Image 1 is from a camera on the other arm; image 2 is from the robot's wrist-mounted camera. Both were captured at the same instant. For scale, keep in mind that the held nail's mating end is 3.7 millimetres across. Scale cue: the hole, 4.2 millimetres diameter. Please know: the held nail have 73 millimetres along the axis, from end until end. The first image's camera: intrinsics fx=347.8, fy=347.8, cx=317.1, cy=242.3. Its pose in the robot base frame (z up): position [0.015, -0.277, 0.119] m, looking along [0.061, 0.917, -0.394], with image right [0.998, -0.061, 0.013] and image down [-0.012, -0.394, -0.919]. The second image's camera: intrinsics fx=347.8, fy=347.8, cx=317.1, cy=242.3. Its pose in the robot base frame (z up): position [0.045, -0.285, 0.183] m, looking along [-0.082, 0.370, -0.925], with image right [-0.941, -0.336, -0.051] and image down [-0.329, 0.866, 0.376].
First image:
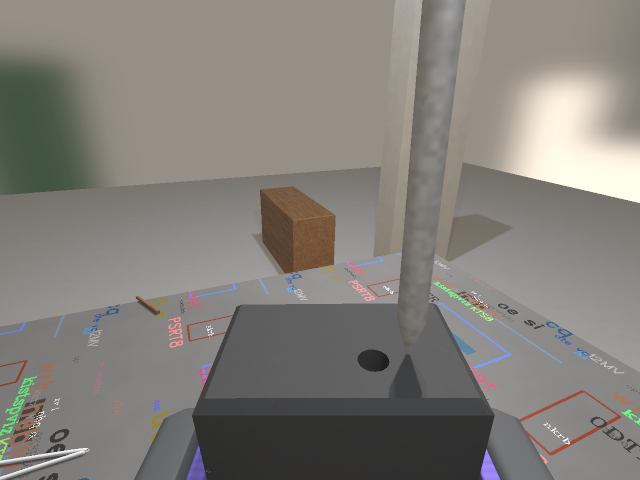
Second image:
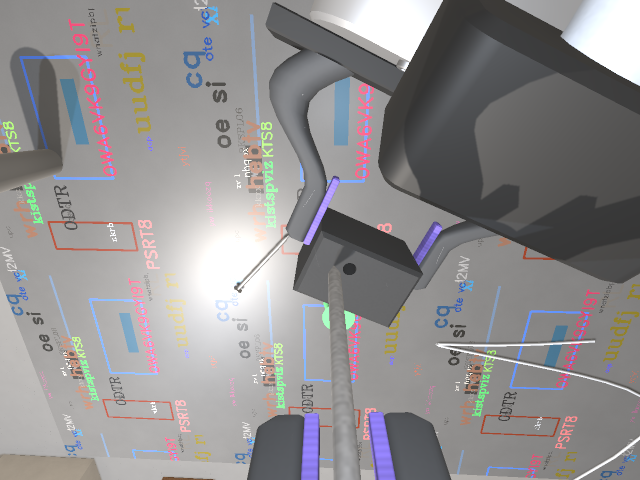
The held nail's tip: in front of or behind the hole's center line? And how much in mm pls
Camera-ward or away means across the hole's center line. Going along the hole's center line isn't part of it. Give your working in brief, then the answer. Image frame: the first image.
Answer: The first image: tip at [407, 353], hole at [373, 360]
The second image: tip at [333, 266], hole at [349, 269]
Let g be the gap along the axis, d the offset away from the first image's camera, and s the offset to the right in the first image
s ≈ 4.5 mm
In the first image it looks 1.4 mm out along the axis: 0.74 g + 0.67 d - 0.04 s = 1.4
In the second image it looks -4.6 mm across the axis (right is positive): -0.73 d - 0.68 s = -4.6
Solving: g = 0.2 mm, d = 2.1 mm
Answer: behind, 2.1 mm
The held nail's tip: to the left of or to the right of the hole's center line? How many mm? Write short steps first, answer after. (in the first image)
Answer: Tip at [407, 353], hole at [373, 360]
Gap along the axis ≈ 0.2 mm
Pushed straight in, it lands at [407, 354]
Its miss has a component of 34.1 px to the right
Scale that way ≈ 7.62 px/mm
Offset = 34.1 / 7.62 = 4.5 mm
Answer: right, 4.5 mm
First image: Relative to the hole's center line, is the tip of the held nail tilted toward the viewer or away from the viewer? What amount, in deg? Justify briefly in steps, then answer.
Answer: Tip at [407, 353]
30 mm back along its center line: [431, 120]
If it were straight, that would be at [431, 120]
The difference has a component of 0.0 px toward the viewer
At about 0.95 px/mm, that's 0.0 / 0.95 = 0.0 mm
Its rear end leans asin(0.0 / 30) = 0° that way
Answer: 0 degrees
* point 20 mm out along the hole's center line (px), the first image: [380, 219]
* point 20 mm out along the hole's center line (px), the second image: [355, 304]
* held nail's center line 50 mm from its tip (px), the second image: [341, 394]
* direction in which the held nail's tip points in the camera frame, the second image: [0.02, -0.38, 0.92]
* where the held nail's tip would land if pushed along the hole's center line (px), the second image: [333, 266]
